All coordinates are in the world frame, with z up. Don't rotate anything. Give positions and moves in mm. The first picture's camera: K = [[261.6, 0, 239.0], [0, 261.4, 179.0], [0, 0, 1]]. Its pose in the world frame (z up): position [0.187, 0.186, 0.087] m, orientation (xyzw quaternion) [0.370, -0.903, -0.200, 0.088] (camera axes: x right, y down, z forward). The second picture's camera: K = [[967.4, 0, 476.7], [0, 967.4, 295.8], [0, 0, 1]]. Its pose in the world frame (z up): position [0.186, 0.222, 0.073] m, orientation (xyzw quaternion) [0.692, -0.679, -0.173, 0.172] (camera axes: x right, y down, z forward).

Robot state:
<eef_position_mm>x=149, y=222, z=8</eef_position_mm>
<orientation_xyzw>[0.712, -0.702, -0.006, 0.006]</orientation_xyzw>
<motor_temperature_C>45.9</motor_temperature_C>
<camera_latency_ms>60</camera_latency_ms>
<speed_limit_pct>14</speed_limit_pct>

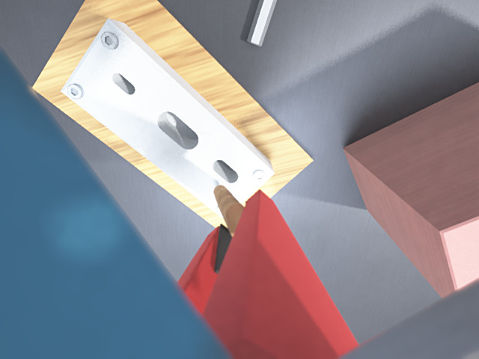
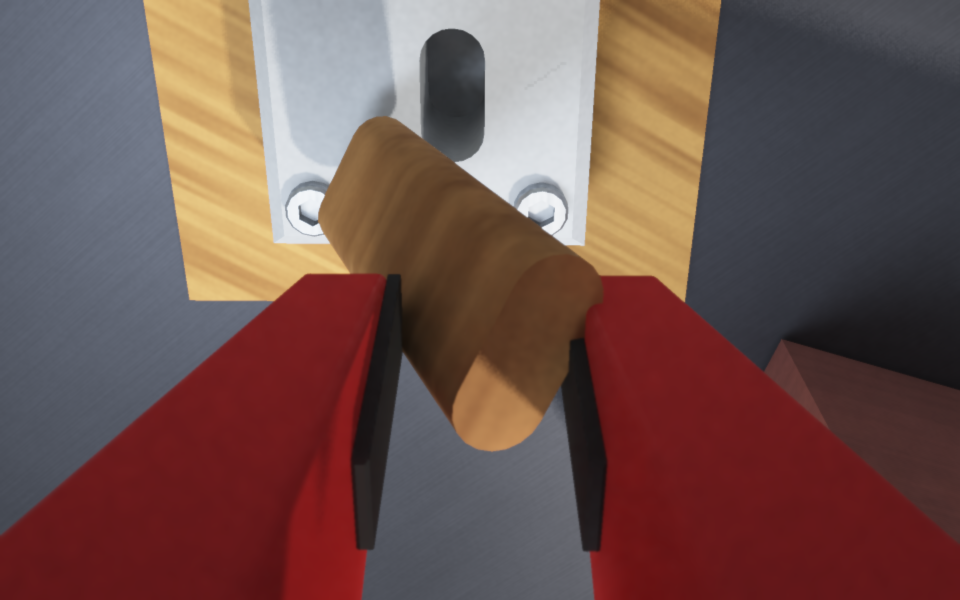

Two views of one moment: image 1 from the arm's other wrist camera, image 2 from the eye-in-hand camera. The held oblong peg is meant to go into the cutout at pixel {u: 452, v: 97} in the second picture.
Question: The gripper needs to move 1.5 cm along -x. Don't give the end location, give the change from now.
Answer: x=-15, y=0, z=0
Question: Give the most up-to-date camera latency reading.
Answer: 60 ms
